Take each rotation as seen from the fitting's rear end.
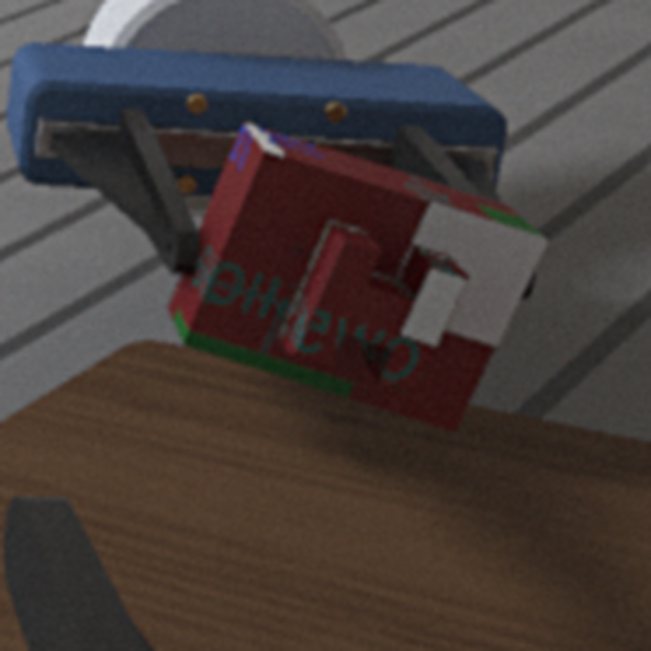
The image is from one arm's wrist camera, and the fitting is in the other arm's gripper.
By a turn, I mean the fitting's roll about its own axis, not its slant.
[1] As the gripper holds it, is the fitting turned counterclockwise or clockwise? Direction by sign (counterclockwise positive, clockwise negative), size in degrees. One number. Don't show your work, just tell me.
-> 14
